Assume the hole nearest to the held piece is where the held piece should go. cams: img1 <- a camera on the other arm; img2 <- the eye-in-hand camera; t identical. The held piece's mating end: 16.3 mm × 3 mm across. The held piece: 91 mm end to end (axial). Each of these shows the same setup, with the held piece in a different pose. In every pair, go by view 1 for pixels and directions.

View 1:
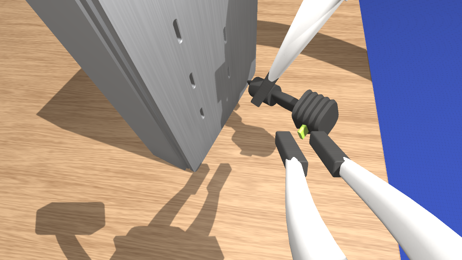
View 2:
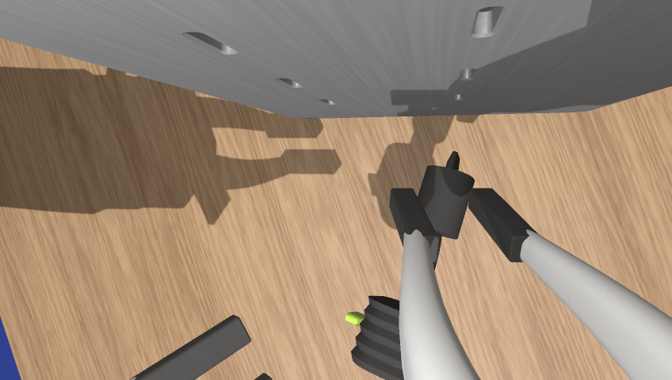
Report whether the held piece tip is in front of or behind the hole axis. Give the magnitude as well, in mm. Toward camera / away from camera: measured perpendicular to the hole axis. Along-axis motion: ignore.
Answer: behind, 4.8 mm
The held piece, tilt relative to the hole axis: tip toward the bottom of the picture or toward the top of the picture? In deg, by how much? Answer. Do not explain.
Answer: up, 4.1°
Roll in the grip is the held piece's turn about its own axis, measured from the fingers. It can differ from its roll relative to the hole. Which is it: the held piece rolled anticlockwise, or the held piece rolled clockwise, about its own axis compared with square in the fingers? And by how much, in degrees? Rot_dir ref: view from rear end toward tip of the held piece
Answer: anticlockwise, 24.1°

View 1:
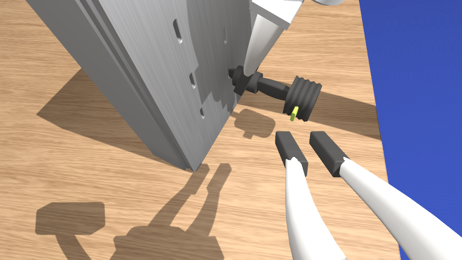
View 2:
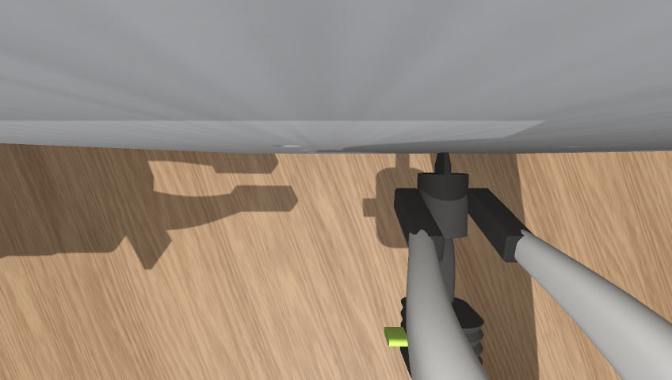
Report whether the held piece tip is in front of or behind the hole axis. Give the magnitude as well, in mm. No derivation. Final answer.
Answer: 0.0 mm
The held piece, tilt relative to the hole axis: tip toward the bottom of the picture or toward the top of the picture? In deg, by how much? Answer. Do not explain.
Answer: up, 0.2°
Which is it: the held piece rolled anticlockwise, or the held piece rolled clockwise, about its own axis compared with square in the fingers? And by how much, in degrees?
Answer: 0.0°

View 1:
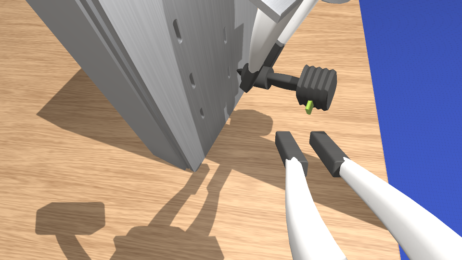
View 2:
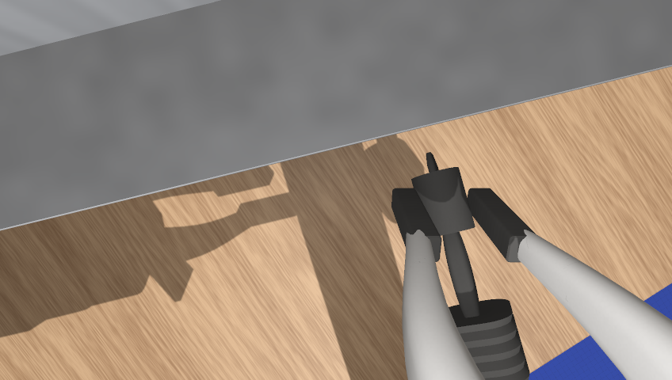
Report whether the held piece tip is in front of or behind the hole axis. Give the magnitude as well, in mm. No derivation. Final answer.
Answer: in front, 5.2 mm
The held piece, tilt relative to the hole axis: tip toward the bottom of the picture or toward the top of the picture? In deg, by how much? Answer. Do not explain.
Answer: down, 6.8°
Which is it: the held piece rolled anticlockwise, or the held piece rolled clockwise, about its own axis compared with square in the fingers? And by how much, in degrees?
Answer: anticlockwise, 20.8°

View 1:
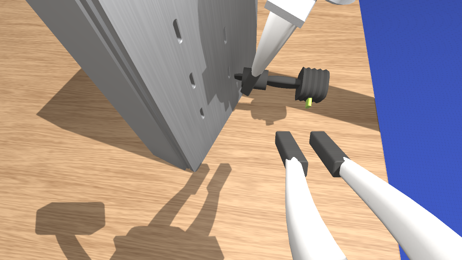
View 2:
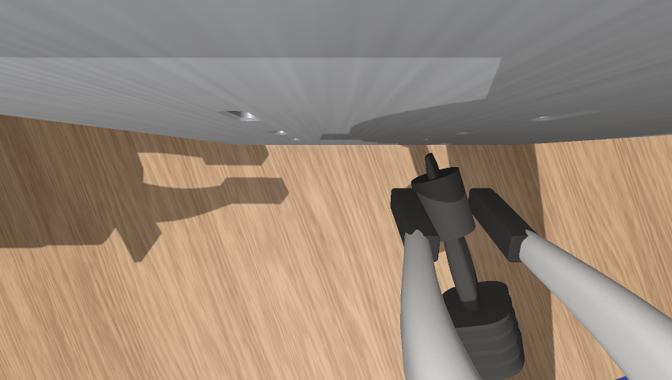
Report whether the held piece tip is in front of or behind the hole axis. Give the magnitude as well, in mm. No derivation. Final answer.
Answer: behind, 2.4 mm
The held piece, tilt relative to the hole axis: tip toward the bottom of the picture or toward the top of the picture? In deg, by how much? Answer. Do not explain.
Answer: down, 12.7°
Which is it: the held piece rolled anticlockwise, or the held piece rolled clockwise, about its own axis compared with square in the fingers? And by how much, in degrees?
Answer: anticlockwise, 21.2°

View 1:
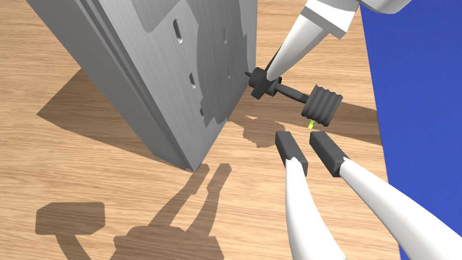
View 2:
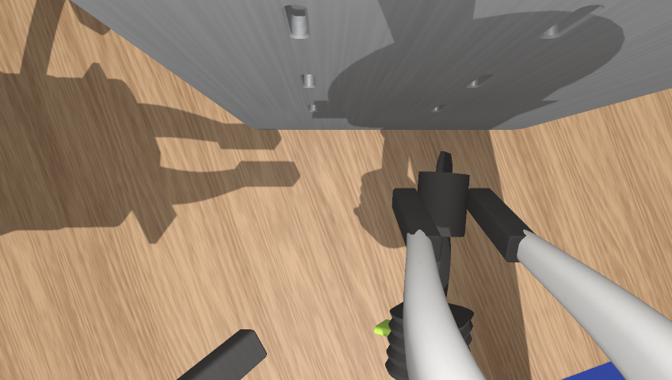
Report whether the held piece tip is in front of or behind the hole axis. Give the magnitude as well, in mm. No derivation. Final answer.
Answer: in front, 5.8 mm
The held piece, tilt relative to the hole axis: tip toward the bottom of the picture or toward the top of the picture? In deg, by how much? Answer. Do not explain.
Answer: up, 3.8°
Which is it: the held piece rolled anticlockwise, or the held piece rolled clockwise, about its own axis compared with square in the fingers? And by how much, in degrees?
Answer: anticlockwise, 30.4°

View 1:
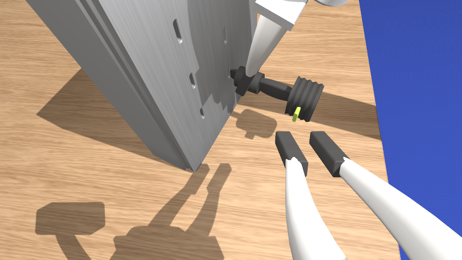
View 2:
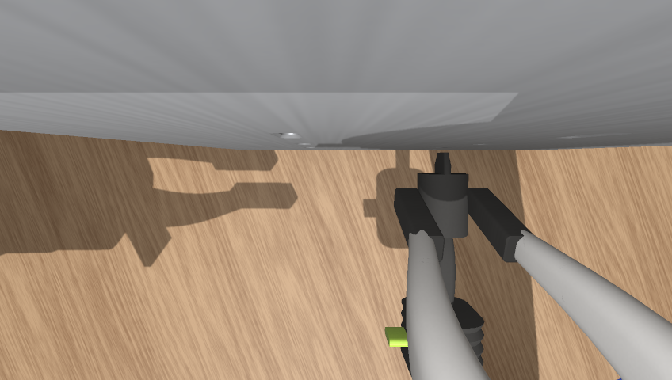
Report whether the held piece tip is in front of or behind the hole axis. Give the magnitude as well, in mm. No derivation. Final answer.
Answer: 0.0 mm
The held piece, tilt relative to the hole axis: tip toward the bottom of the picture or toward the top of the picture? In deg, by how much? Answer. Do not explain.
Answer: 0.0°
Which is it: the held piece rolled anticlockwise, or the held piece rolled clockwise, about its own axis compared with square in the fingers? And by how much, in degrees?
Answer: 0.0°
